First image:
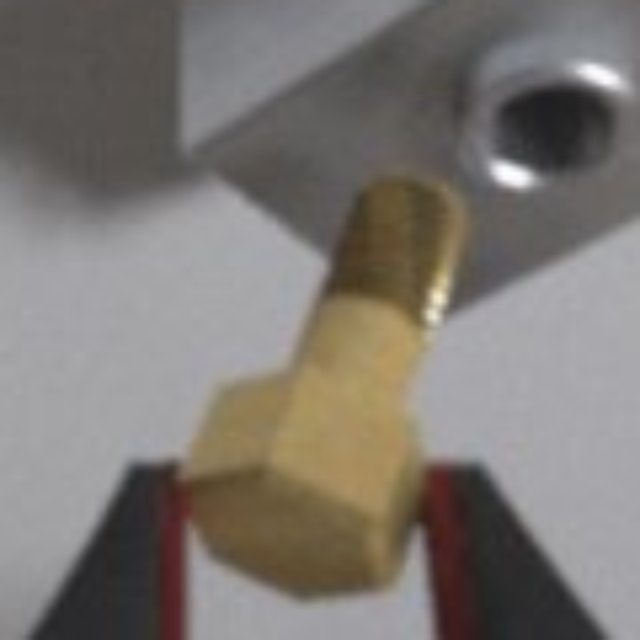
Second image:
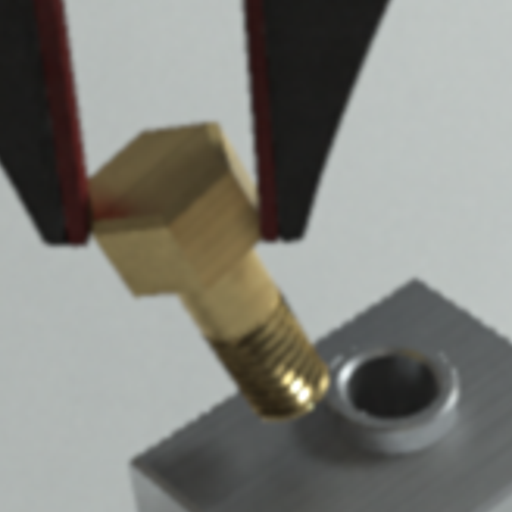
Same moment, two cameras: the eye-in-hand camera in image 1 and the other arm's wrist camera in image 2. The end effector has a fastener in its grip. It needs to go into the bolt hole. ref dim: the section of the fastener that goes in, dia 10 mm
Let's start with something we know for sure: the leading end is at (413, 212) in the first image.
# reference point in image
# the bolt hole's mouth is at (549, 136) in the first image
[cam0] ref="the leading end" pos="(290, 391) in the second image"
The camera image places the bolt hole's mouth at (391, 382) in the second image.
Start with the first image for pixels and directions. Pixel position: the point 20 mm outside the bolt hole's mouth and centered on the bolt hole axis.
(584, 327)

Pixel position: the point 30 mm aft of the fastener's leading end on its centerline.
(300, 502)

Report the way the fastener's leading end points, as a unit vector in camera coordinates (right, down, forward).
[0.38, -0.73, 0.57]

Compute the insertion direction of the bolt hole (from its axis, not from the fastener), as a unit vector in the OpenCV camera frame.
[0.03, -0.77, 0.63]

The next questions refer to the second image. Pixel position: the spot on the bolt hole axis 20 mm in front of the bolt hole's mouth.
(386, 252)

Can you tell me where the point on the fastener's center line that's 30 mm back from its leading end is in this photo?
(169, 199)

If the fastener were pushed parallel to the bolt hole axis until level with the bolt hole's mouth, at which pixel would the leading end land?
(293, 416)

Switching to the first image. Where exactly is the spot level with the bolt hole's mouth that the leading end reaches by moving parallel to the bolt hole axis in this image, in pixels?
(409, 176)

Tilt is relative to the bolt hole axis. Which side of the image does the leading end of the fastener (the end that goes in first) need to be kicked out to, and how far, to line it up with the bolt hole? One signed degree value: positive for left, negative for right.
20°

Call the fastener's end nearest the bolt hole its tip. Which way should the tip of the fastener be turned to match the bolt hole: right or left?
Left

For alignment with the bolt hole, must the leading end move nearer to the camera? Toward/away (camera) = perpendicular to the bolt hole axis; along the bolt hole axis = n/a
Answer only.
Yes

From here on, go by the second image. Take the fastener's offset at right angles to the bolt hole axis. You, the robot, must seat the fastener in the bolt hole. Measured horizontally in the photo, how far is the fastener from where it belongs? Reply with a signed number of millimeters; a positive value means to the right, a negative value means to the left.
-11.6 mm
